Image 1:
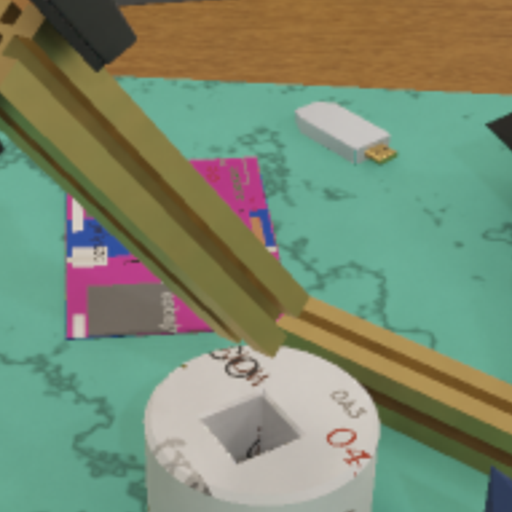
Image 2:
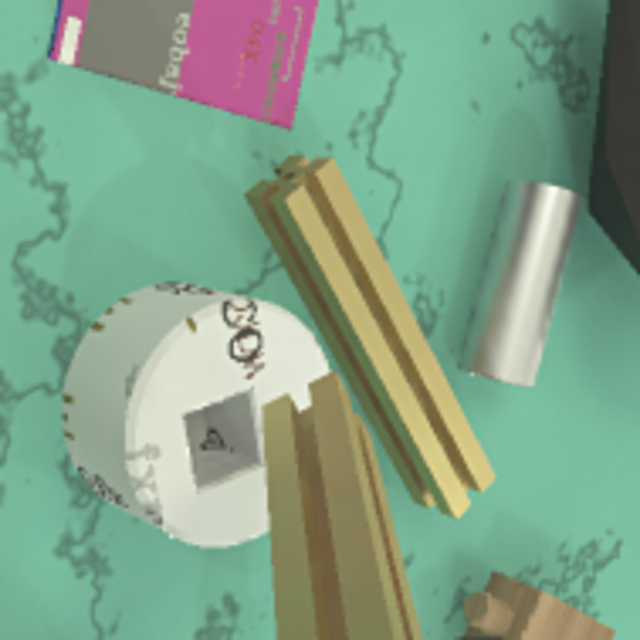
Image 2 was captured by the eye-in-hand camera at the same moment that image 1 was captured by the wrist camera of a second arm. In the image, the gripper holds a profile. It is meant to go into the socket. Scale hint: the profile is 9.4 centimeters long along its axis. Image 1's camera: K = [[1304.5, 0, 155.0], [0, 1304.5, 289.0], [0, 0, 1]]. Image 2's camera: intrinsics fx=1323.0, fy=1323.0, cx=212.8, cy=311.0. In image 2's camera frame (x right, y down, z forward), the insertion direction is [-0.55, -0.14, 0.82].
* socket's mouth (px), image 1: (250, 425)
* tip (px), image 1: (264, 316)
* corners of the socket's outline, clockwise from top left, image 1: (200, 416), (262, 392), (301, 434), (238, 460)
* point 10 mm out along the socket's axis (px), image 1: (251, 389)
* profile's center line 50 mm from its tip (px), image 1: (139, 190)
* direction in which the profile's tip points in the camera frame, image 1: [0.50, 0.46, 0.73]
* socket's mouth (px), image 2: (224, 440)
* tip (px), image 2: (316, 421)
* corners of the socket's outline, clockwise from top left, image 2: (185, 416), (250, 390), (262, 462), (198, 490)
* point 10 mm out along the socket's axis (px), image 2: (254, 451)
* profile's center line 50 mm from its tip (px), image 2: (338, 556)
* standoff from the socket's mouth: 22.0 mm
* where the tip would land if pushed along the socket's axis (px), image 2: (248, 398)
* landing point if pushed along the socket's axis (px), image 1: (261, 397)
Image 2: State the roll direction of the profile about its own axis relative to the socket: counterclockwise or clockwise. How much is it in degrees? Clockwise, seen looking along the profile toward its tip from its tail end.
counterclockwise, 19°
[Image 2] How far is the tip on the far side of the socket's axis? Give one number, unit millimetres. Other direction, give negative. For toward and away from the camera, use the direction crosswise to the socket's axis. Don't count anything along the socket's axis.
1.8
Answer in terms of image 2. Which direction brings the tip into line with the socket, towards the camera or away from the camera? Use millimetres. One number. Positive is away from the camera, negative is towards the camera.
-1.8
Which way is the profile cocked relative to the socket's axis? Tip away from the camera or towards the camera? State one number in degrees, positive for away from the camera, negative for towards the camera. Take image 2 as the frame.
28
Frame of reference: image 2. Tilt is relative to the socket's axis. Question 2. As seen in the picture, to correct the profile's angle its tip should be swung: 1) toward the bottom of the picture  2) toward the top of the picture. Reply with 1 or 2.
1
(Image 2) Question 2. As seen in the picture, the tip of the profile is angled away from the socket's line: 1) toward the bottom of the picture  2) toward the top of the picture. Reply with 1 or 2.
2
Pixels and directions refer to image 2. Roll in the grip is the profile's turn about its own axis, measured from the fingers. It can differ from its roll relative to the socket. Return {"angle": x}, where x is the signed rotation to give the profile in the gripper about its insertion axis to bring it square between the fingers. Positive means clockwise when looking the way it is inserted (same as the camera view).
{"angle": 27}
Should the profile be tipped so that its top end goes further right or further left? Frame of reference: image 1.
right
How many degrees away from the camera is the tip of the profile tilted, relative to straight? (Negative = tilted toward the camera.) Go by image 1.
23°
